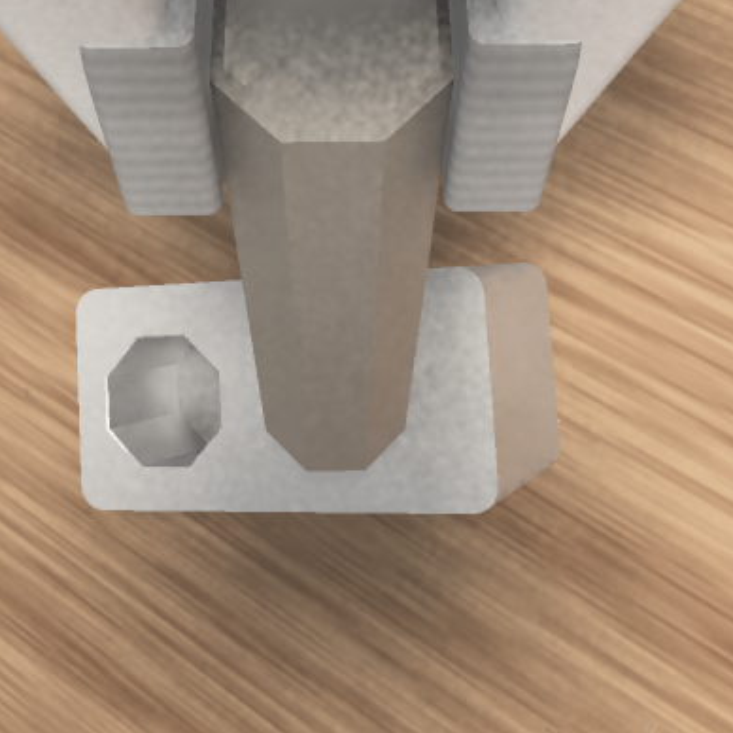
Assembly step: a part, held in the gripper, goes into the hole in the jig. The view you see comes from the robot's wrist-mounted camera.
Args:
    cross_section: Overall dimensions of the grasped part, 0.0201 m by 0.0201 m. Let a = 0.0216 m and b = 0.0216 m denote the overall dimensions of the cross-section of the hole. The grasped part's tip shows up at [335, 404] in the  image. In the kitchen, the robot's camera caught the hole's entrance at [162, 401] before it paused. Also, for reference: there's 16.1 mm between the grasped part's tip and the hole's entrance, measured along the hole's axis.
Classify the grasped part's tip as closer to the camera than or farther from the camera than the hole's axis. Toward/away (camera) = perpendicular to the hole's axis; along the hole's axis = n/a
closer
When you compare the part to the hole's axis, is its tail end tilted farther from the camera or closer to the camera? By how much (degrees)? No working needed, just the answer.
closer, 28°
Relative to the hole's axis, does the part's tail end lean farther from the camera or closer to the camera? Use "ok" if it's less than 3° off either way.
closer
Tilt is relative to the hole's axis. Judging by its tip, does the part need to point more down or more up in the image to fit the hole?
up
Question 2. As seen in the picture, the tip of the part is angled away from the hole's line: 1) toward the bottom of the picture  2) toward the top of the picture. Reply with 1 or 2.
1
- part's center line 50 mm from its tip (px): [333, 263]
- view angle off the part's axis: 18°
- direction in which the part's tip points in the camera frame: [-0.01, 0.52, 0.85]
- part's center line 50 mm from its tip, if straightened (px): [162, 457]
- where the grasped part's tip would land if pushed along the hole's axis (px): [374, 392]
